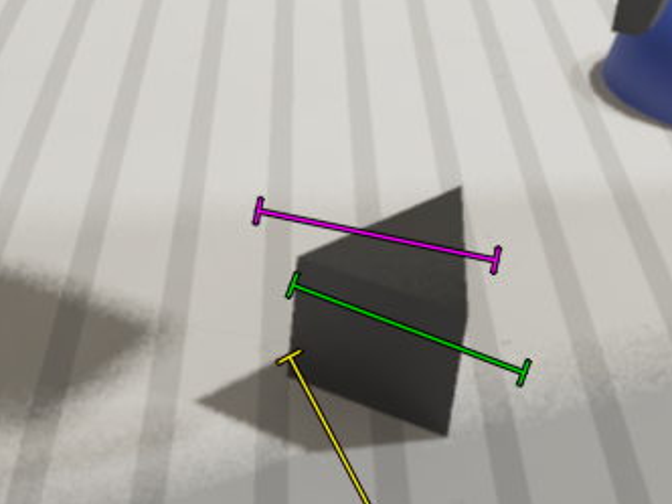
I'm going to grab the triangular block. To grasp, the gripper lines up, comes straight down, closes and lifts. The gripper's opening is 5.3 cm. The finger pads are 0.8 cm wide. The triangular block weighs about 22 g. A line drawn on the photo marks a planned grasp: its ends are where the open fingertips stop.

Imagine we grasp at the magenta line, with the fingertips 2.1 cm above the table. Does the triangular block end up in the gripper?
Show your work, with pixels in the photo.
Open fingertips: (258, 210) and (495, 260)
Way in: clear.
The fingers overlap it by 1.0 cm from their tips.
Width at the pads: 1.1 cm
Once gripped, the pads press on it about 20° from head-on.
Weight: about 22 g
Center of mass: (401, 309), 1.7 cm horizontally from the middle of where it's gripped
The pads can hold that.
Answer: Yes
